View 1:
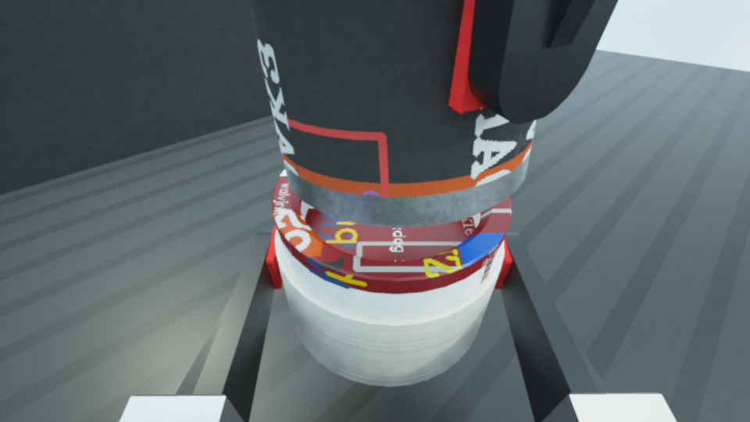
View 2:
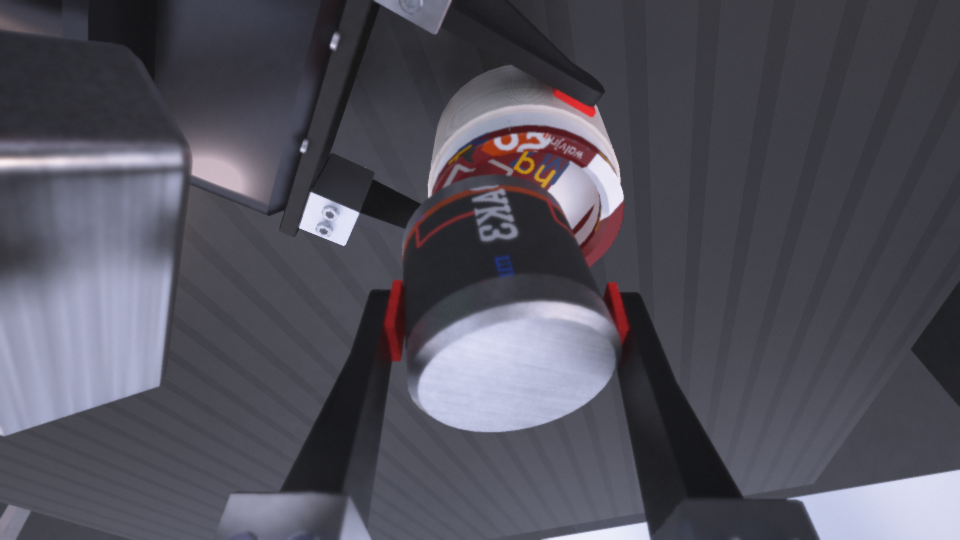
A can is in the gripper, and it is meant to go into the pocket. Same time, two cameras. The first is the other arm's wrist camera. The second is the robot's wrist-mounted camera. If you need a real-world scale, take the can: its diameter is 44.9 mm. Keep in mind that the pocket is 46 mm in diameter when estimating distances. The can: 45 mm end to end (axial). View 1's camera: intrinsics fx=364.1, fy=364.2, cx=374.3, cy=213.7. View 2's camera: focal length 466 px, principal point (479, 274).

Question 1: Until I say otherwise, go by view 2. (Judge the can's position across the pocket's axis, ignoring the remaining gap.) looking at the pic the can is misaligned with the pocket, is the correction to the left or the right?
to the right

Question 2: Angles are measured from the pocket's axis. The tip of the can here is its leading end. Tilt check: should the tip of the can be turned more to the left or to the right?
right

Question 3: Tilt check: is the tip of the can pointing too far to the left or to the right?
left

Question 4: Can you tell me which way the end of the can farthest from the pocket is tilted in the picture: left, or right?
Right

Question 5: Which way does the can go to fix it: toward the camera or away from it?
Away from the camera, 5.8 mm.

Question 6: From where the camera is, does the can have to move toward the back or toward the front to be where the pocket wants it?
back

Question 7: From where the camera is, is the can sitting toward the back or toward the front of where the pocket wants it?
front
